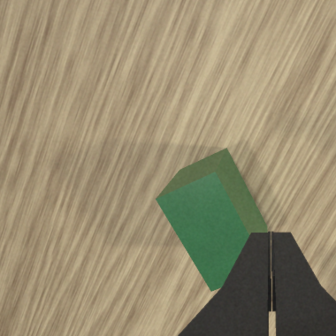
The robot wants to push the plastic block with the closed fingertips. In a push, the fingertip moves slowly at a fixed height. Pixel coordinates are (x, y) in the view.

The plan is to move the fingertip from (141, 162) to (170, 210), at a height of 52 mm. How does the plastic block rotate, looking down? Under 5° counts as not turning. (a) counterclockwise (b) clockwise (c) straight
a
